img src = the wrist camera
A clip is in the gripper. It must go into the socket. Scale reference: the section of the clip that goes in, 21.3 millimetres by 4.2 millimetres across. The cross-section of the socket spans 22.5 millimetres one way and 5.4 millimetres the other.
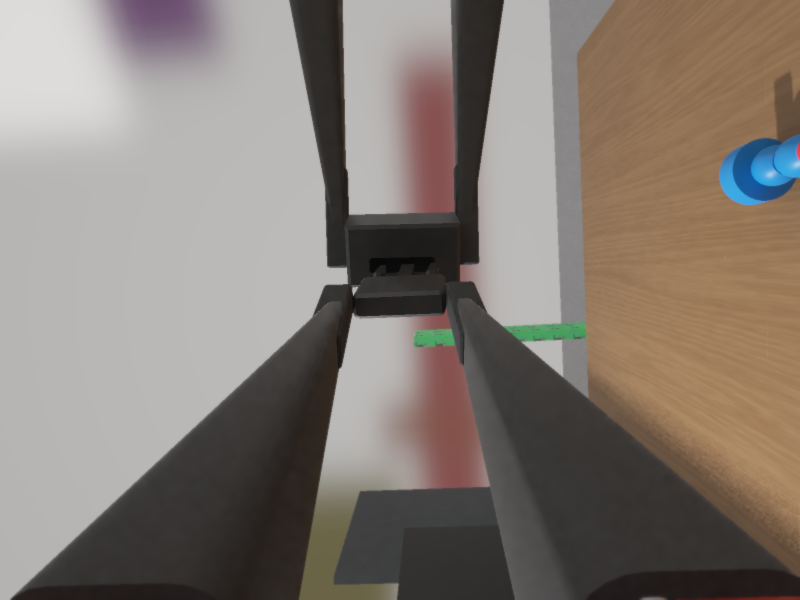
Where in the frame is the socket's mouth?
(402, 265)
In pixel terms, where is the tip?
(408, 270)
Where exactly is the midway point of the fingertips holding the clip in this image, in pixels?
(399, 296)
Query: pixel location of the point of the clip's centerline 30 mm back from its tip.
(400, 296)
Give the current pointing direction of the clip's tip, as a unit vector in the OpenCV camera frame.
[0.09, -0.30, 0.95]
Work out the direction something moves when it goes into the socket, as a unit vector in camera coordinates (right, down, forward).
[-0.01, -0.33, 0.94]
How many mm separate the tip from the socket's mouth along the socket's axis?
3.7 mm
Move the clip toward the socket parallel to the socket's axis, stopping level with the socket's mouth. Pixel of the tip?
(408, 267)
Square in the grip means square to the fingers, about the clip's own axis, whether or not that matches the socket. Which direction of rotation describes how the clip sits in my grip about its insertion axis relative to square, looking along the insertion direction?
Counterclockwise
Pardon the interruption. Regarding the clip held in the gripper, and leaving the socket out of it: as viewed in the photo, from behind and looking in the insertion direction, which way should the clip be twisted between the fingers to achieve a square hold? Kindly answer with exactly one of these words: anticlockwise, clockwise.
clockwise
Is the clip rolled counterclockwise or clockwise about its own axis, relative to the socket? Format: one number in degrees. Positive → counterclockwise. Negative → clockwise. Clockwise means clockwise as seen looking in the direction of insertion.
3
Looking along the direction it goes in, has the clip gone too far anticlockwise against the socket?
Yes
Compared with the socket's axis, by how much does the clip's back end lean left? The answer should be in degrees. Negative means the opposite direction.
5
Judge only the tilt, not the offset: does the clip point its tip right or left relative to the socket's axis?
Right
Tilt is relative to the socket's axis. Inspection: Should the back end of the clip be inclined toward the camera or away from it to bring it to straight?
The back end should be inclined 2° away from the camera.
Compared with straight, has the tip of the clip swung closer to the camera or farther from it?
farther
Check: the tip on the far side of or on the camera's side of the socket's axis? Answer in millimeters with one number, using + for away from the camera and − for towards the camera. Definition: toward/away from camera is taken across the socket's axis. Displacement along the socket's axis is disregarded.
0.9
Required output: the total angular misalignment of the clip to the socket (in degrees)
6 deg
